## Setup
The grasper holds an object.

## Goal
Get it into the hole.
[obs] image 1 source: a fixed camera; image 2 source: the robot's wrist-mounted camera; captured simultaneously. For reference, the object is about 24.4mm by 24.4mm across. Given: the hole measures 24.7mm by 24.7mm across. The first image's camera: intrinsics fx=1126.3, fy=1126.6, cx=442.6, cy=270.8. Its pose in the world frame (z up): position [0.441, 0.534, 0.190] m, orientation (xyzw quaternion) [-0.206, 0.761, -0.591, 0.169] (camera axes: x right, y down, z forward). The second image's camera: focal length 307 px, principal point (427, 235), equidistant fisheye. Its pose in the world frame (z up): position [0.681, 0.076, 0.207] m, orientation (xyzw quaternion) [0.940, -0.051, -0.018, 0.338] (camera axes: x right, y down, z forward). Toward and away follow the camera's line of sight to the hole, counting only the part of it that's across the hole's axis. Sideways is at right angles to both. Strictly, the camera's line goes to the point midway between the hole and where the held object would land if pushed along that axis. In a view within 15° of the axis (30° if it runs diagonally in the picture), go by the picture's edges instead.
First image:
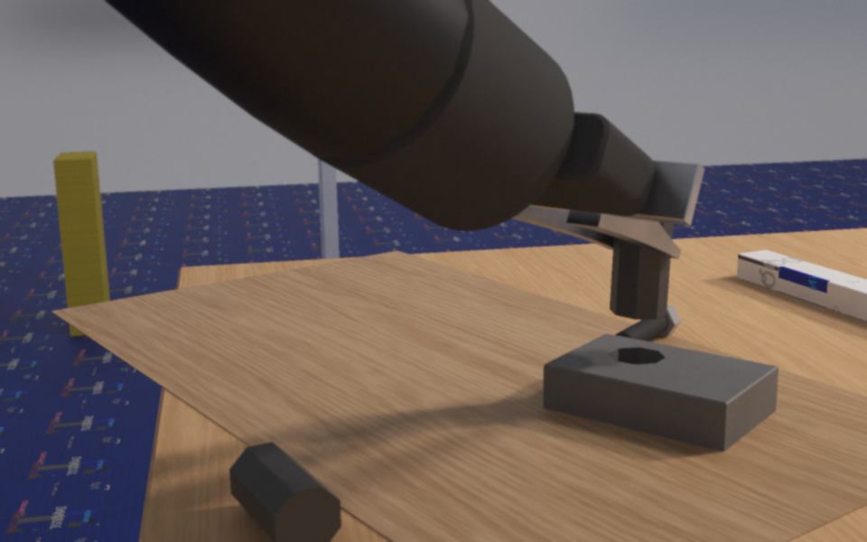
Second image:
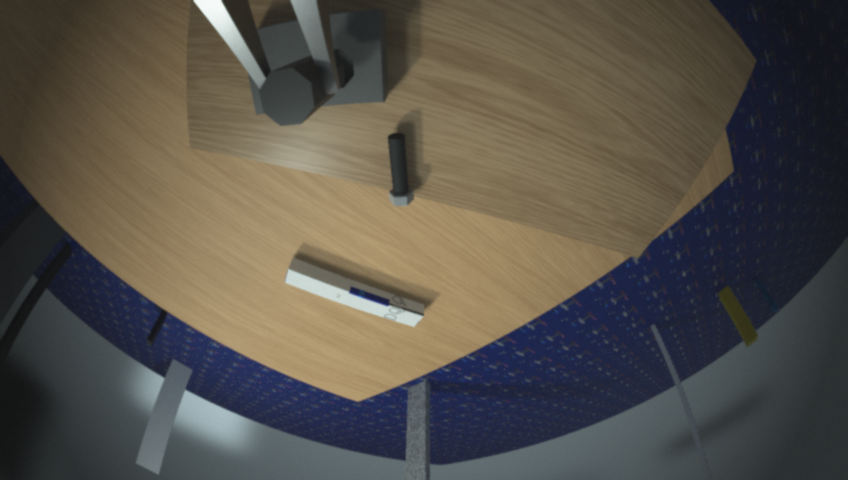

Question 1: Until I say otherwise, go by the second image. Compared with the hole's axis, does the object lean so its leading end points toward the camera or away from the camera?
Toward
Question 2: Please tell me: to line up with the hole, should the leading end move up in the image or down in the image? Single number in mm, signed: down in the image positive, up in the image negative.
0.1
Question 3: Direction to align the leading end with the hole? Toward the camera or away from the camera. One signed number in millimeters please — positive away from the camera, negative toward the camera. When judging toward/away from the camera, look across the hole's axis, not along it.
0.1
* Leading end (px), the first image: (637, 311)
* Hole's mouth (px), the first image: (636, 355)
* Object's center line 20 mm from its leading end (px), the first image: (640, 270)
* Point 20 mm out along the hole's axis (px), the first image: (637, 314)
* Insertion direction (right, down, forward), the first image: [0.01, 0.97, 0.24]
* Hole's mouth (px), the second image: (333, 69)
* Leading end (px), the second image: (322, 75)
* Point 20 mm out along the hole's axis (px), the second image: (323, 75)
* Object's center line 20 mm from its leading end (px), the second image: (308, 83)
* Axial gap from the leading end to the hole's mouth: 21.5 mm
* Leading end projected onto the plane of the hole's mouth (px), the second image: (333, 69)
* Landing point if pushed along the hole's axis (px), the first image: (636, 355)
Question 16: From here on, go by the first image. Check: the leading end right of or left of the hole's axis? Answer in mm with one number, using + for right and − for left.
-0.1
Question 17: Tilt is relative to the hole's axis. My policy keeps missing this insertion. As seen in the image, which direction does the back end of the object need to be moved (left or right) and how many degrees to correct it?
Left, 2 degrees
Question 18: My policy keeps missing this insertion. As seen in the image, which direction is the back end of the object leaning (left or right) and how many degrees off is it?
Right, 2 degrees
